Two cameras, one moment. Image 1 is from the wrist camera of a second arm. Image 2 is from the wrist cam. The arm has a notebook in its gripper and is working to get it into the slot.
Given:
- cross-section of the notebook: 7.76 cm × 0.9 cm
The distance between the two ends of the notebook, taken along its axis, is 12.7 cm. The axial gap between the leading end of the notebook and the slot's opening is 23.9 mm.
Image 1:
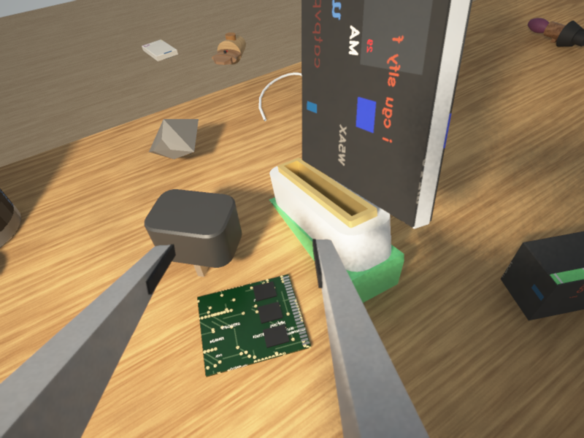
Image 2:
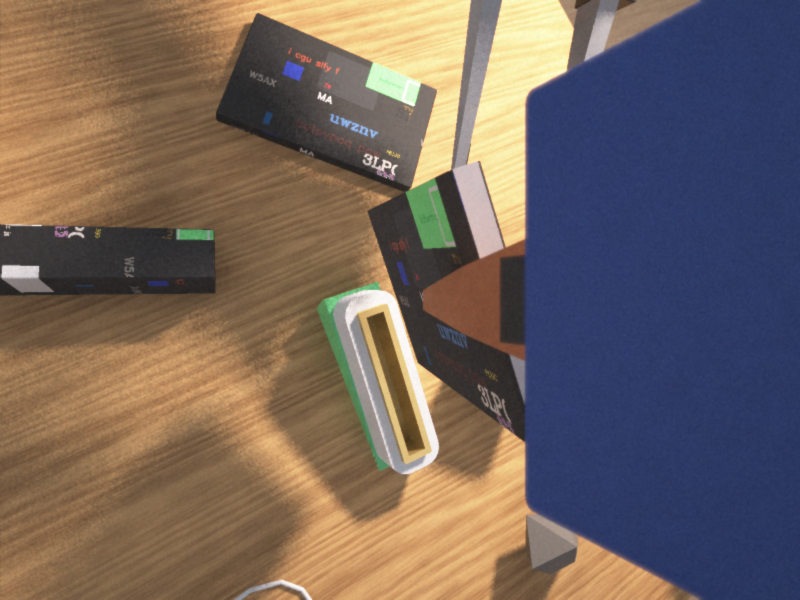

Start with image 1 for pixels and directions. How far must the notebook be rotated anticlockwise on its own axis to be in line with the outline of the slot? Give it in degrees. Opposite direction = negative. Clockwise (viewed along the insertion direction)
-2
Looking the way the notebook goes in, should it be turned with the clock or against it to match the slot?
With it
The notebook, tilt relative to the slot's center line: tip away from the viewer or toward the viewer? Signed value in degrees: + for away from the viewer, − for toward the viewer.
-5
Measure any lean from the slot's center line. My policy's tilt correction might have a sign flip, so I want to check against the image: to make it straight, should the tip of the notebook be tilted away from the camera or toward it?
The tip should be tilted away from the camera.
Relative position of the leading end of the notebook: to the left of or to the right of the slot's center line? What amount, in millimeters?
Right, 16.9 mm
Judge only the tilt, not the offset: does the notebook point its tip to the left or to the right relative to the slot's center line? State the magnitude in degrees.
Left, 9°
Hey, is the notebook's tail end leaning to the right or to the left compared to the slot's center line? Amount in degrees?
Right, 9°
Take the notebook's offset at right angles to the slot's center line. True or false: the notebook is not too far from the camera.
True
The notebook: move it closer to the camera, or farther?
Farther
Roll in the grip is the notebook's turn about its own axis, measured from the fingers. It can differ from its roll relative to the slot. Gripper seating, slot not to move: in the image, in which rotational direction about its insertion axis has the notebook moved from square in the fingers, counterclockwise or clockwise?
Counterclockwise
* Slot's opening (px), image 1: [320, 184]
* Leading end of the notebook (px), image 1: [355, 186]
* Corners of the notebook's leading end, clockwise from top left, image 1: [303, 161], [316, 158], [428, 223], [413, 228]
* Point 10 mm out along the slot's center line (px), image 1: [318, 169]
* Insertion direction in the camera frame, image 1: [0.17, 0.82, 0.55]
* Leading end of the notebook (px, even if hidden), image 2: [401, 285]
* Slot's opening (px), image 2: [396, 384]
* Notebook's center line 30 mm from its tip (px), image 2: [416, 288]
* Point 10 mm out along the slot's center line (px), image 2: [403, 387]
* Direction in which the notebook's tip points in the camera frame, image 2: [-0.22, -0.08, 0.97]
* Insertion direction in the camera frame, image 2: [-0.38, -0.02, 0.93]
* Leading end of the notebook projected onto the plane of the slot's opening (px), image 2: [383, 285]
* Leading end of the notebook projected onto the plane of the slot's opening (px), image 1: [359, 231]
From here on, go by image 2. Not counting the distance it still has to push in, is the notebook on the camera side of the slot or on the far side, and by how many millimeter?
On the camera side, 19.1 mm.
